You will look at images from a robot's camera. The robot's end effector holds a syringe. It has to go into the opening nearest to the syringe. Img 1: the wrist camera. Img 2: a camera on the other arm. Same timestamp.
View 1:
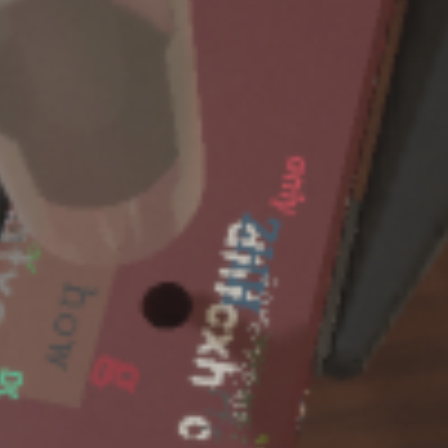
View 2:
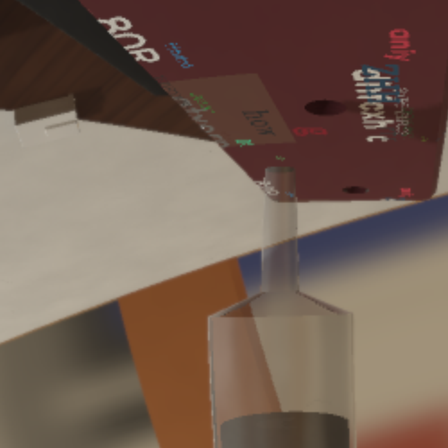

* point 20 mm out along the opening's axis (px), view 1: (156, 240)
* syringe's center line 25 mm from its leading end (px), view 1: (100, 151)
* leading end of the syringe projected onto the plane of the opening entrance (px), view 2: (284, 99)
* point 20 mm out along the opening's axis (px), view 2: (321, 246)
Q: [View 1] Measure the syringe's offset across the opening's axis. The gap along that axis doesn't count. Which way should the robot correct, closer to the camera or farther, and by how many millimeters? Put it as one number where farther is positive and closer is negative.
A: -5.5 mm
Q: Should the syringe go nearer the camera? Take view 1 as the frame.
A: Yes
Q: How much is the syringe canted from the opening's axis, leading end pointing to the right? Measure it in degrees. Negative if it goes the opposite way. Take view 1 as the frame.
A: 1
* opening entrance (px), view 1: (166, 305)
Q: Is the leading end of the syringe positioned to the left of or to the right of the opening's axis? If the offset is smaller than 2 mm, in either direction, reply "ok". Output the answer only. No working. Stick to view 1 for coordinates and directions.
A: left
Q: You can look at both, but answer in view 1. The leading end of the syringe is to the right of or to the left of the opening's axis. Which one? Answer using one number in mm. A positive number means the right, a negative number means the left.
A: -3.2
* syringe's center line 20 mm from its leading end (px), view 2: (280, 321)
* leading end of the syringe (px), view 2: (280, 169)
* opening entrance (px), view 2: (325, 108)
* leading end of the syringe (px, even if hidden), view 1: (123, 234)
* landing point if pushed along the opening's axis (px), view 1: (130, 267)
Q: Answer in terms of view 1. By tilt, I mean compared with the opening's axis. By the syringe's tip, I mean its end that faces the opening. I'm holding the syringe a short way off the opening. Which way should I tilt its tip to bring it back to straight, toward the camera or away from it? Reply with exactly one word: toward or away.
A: toward
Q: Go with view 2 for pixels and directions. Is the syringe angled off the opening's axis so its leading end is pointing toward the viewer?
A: yes
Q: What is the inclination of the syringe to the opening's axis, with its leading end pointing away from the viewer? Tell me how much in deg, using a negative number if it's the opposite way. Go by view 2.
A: -4
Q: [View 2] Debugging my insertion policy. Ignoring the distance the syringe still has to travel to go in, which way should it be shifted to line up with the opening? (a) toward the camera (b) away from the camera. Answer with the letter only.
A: b
